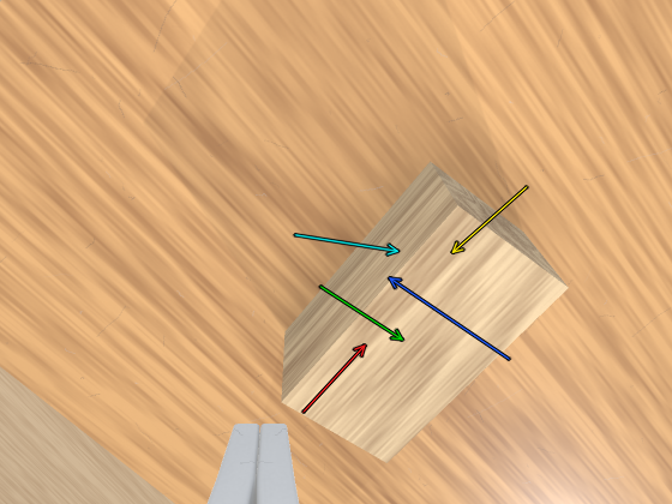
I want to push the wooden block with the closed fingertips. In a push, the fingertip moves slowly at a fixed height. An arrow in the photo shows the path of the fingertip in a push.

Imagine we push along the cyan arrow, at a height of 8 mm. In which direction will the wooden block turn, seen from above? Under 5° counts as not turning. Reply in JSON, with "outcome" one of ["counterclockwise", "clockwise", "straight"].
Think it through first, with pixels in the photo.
The push goes from [295, 234] to [397, 251].
In the photo, it goes mostly right.
The center of mass is at [408, 312]. Projected to the push's height, it's at [402, 290].
The push's line passes above the center of mass.
Pushing right, above the center of mass, turns it clockwise.
Answer: {"outcome": "clockwise"}
